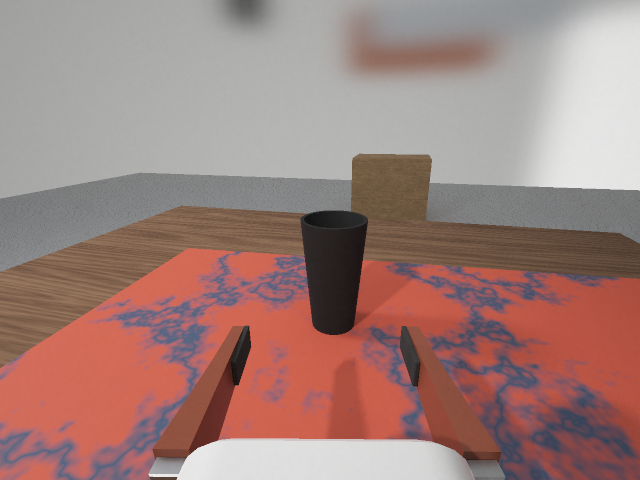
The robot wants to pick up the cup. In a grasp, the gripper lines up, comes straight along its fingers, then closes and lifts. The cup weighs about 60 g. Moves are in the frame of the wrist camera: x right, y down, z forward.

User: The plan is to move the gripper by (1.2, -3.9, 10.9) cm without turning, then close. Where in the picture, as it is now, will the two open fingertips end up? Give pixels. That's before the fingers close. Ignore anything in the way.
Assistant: (291, 253) and (382, 253)

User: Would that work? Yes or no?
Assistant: No
